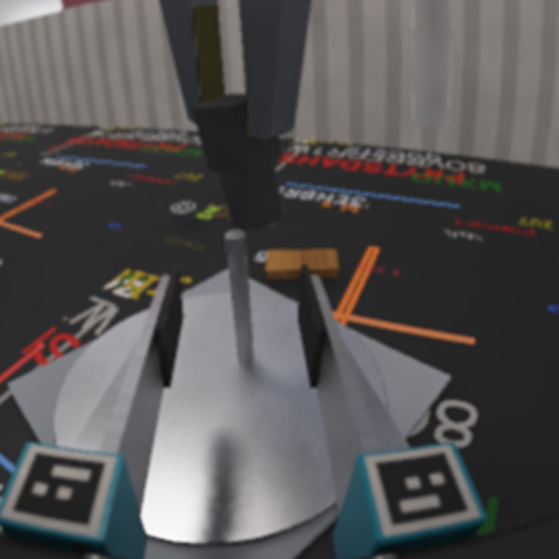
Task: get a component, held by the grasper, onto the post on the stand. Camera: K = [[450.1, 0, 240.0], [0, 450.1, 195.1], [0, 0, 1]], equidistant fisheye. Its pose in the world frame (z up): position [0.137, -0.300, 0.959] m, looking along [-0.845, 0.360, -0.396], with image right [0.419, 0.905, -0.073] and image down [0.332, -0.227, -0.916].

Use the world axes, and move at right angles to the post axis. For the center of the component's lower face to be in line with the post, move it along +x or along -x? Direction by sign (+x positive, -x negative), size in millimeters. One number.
-0.6
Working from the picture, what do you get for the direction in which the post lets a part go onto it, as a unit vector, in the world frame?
[0.00, 0.00, -1.00]
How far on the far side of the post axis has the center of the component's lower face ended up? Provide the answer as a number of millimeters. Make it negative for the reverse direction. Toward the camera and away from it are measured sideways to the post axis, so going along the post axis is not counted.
2.8
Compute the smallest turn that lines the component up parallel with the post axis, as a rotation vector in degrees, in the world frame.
[-8, 5, 0]
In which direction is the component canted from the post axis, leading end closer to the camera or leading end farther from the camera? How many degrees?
1° closer
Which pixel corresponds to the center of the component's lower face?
[258, 216]
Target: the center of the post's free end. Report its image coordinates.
[235, 234]
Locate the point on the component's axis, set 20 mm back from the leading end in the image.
[244, 160]
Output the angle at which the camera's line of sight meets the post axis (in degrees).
62
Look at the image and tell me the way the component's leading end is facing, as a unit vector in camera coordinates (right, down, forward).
[0.23, 0.90, 0.37]
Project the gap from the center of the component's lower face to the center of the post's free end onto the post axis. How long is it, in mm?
4.5 mm
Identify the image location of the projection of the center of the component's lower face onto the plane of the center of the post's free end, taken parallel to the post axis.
[258, 228]
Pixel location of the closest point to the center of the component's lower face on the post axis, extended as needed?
[234, 222]
